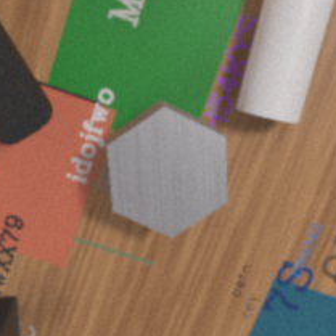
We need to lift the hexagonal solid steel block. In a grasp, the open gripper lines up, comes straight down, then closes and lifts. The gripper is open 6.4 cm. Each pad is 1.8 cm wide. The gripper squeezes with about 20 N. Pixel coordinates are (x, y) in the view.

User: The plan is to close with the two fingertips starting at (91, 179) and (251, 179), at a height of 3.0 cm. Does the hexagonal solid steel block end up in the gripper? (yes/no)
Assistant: no
